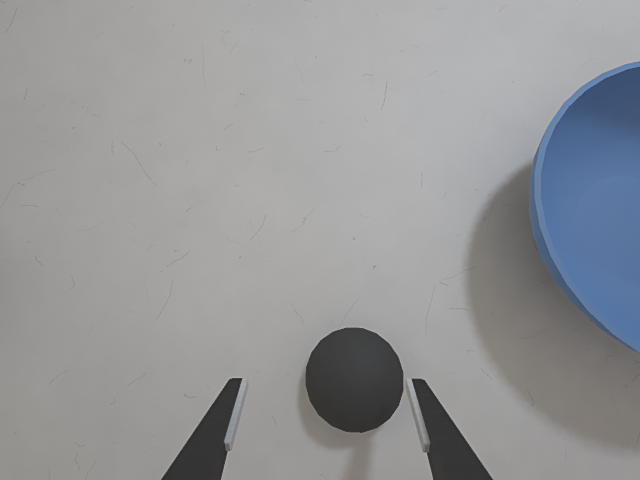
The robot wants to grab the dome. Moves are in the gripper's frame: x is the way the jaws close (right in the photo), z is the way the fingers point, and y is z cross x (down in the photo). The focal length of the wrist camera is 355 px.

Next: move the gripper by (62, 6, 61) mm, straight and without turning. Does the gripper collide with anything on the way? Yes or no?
Yes

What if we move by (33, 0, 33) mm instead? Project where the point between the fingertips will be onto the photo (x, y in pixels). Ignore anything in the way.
(388, 335)

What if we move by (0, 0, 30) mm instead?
(326, 338)

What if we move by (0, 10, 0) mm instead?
(326, 398)

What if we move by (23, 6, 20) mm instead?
(372, 361)

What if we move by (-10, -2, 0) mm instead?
(304, 377)
